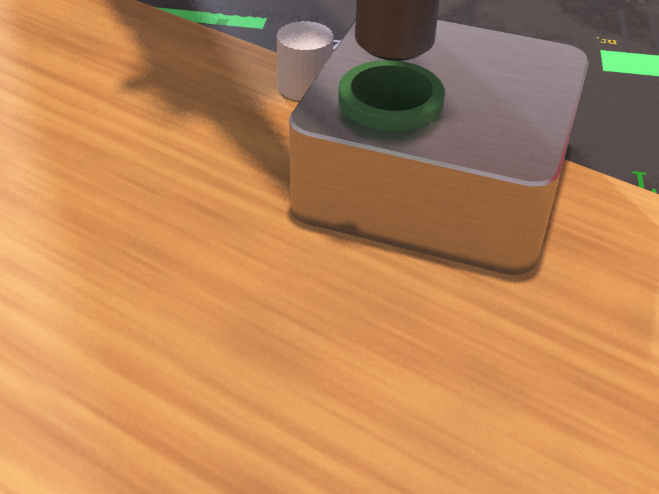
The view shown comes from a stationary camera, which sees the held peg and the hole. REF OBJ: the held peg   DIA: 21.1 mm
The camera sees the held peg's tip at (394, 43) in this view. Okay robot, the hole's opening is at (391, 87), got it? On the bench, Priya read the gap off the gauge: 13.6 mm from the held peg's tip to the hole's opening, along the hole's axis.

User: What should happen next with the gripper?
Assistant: It's lined up and straight, so slide it straight in.
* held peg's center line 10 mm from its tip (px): (397, 9)
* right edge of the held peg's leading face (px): (426, 45)
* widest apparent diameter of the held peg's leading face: 64 px
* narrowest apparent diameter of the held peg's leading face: 33 px
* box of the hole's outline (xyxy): [351, 65, 432, 110]
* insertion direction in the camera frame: [-0.02, 0.73, 0.68]
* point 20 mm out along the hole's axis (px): (397, 21)
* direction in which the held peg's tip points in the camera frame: [-0.02, 0.73, 0.69]
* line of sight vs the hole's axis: 57 degrees
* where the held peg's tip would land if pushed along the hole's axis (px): (390, 87)
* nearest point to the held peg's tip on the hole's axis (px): (395, 43)
